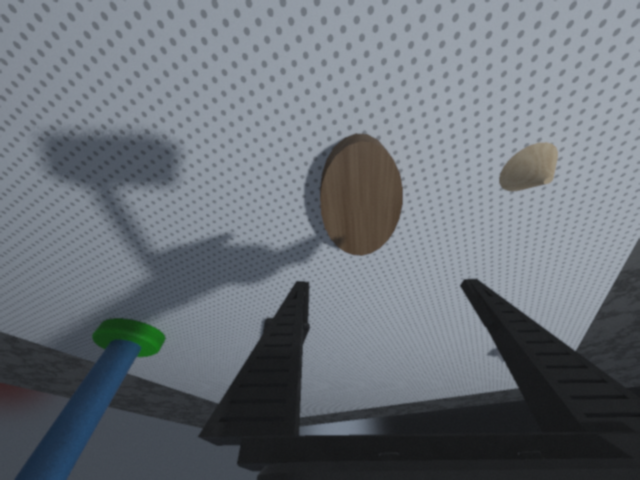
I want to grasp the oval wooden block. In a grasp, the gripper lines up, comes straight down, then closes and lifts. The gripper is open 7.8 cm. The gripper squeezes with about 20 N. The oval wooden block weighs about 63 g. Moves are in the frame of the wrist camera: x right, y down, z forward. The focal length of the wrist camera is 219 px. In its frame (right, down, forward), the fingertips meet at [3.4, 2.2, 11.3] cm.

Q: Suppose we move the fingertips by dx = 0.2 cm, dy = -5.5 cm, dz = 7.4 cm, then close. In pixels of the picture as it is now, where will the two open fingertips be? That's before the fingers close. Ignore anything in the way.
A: [315, 201] and [407, 200]

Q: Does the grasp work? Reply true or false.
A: true

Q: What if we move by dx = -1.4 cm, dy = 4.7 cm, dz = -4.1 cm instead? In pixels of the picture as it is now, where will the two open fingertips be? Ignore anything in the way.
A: [261, 452] and [500, 449]

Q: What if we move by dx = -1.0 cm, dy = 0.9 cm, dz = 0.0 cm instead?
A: [291, 301] and [442, 299]

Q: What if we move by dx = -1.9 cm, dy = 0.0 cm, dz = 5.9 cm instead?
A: [288, 269] and [388, 267]

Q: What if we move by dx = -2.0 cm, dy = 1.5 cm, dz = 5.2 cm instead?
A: [286, 290] and [389, 288]
